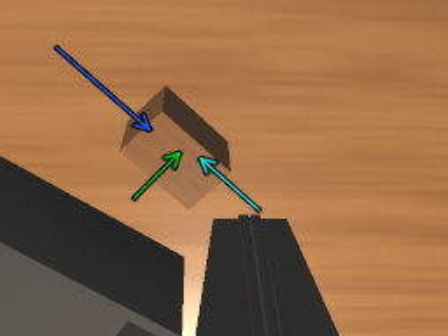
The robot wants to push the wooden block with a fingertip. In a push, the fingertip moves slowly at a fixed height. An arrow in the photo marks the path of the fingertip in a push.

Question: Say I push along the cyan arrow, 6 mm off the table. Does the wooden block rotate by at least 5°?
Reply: No
